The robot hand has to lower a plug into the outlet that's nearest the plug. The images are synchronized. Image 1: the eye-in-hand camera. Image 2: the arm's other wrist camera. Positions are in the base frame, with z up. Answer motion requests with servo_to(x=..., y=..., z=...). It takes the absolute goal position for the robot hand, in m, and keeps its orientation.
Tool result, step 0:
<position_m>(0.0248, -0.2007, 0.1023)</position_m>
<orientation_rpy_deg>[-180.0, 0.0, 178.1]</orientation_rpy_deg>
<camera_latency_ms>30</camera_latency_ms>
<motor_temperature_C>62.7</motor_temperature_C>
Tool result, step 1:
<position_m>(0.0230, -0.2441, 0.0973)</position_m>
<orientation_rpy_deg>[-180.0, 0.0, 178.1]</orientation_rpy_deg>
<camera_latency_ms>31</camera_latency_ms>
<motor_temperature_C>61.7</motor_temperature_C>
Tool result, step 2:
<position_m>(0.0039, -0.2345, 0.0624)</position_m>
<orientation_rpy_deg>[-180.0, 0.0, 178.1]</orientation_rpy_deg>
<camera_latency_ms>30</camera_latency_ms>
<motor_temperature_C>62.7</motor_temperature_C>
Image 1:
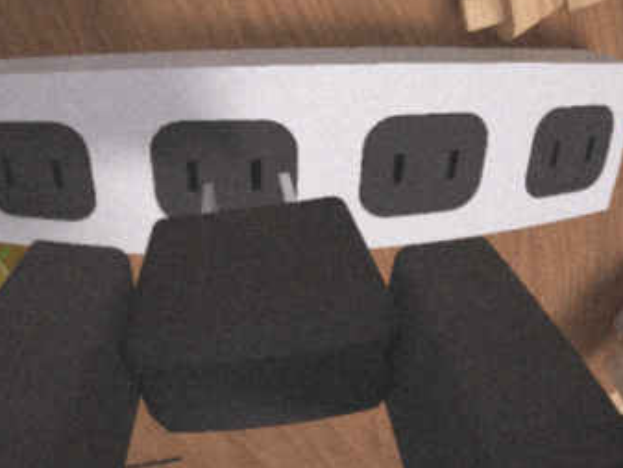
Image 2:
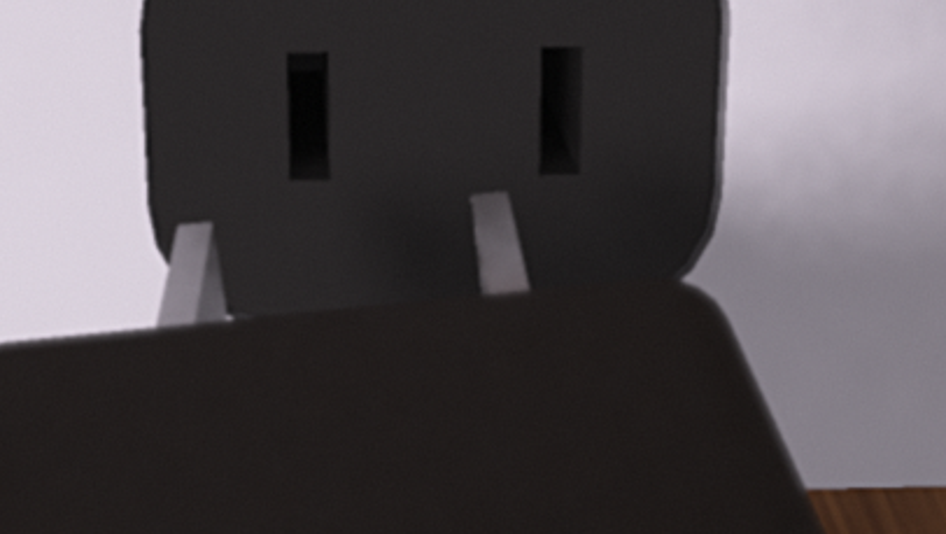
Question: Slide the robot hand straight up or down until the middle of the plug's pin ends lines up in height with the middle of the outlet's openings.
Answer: servo_to(x=0.0039, y=-0.2345, z=0.0502)
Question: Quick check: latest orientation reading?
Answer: [-180.0, 0.0, 178.1]
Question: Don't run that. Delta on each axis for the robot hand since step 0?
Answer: (-0.0209, -0.0338, -0.0399)
